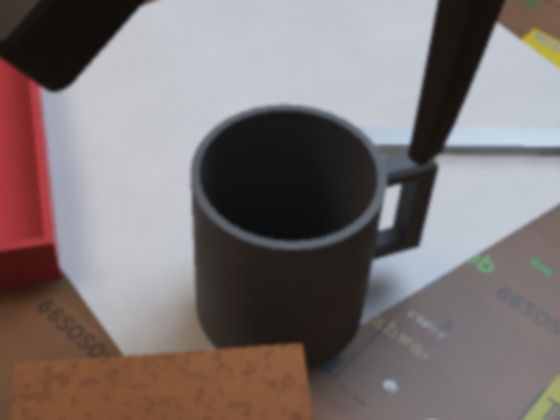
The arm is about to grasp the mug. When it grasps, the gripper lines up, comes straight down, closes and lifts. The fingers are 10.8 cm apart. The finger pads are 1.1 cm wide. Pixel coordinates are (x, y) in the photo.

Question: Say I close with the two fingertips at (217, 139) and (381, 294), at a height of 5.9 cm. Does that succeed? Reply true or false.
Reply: true
